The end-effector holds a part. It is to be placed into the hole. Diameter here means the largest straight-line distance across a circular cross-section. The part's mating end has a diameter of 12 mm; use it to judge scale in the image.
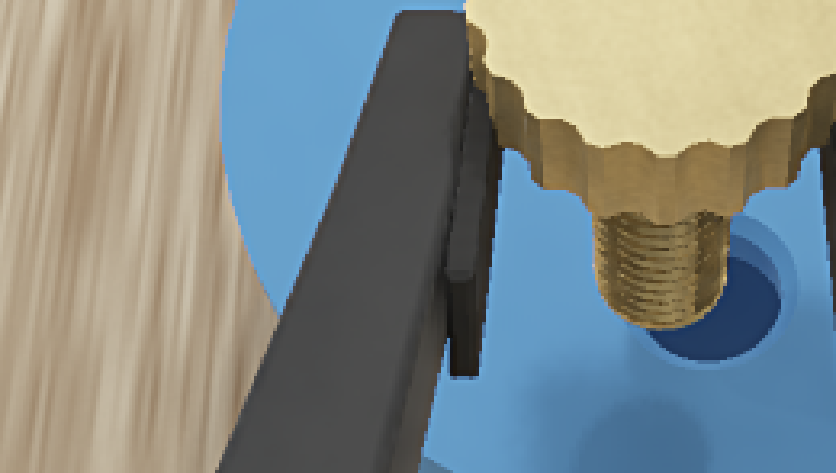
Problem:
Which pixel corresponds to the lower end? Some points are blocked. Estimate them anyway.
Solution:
(660, 272)

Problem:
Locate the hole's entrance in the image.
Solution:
(708, 287)

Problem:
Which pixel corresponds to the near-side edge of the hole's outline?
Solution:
(717, 353)

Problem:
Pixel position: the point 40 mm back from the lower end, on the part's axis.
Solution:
(663, 22)

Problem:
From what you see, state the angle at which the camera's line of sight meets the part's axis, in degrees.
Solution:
27 degrees

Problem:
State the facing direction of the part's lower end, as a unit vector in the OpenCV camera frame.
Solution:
[0.00, 0.57, 0.82]

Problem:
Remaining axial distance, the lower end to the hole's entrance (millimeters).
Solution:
8.9 mm

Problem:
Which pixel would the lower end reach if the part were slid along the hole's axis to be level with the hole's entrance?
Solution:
(667, 318)

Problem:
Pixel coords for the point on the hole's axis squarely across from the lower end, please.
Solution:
(702, 239)

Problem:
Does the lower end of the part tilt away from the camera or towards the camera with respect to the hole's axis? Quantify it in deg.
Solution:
Away, 1 degree

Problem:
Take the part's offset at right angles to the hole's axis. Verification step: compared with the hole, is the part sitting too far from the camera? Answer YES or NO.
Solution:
NO

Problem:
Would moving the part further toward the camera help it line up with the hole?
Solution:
No

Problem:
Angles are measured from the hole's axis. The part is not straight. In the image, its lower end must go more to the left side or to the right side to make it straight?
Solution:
right

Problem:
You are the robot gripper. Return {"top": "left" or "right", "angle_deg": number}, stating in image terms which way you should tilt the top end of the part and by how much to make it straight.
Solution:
{"top": "left", "angle_deg": 4}
